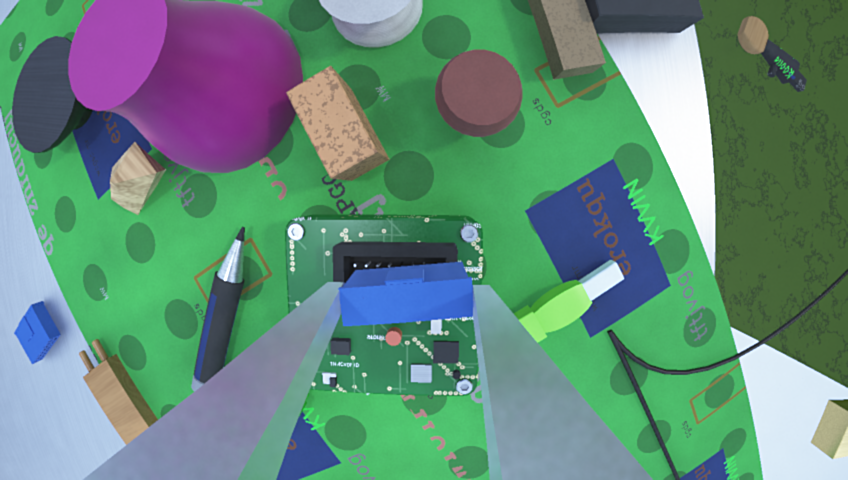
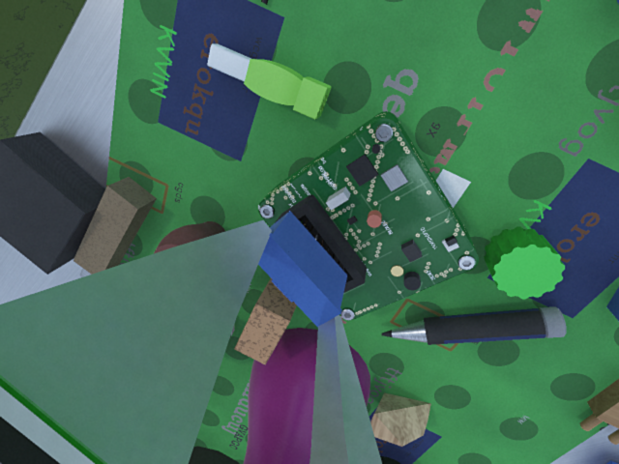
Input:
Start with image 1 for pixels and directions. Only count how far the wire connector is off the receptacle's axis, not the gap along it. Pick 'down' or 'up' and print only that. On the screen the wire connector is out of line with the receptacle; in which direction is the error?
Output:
down
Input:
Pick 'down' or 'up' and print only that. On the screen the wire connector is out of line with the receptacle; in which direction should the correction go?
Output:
up
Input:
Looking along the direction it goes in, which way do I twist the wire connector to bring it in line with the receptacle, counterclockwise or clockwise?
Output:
Twist it 5° clockwise.
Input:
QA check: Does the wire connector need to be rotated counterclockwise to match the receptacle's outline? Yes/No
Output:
No
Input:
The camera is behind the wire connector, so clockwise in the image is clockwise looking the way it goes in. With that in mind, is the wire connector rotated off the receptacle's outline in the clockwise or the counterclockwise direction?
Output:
It's rotated off in the counterclockwise direction.
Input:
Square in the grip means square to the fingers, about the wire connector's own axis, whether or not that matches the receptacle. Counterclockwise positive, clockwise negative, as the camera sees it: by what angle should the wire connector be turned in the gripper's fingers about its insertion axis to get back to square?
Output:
-5°
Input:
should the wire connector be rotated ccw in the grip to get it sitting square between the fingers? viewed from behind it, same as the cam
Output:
no
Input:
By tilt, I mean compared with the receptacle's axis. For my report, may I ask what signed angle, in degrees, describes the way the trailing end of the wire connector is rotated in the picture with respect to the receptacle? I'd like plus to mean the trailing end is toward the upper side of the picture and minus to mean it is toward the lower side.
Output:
-2°
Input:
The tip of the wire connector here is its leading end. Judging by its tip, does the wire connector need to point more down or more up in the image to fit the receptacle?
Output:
down
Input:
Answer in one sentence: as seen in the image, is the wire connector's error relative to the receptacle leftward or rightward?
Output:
Its error is rightward.
